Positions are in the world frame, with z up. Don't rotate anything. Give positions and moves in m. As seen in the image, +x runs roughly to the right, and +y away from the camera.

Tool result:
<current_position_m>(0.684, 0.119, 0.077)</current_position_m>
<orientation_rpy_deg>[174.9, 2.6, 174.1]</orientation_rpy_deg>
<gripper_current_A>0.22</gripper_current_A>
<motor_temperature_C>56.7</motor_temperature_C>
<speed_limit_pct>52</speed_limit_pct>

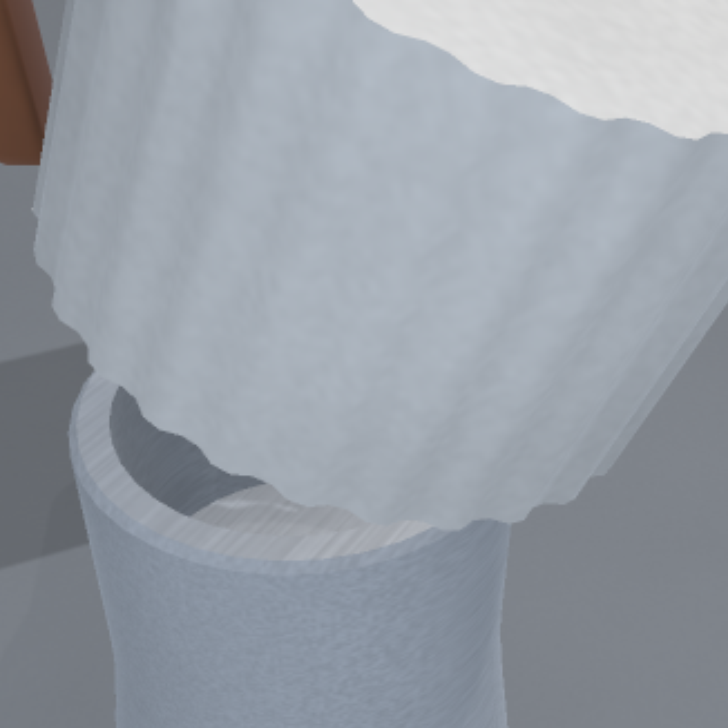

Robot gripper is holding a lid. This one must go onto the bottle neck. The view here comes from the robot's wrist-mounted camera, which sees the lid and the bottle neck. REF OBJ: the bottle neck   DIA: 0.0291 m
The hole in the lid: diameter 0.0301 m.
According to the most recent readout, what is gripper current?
0.22 A
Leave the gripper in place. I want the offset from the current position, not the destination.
(0.000, 0.000, 0.000)
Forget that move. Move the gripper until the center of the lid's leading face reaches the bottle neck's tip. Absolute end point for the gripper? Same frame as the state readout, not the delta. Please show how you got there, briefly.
Now at (0.684, 0.119, 0.077)
Move by (-0.004, 0.004, -0.012)
x: 0.684 - 0.004 = 0.680
y: 0.119 + 0.004 = 0.123
z: 0.077 - 0.012 = 0.065
So: (0.680, 0.123, 0.065)
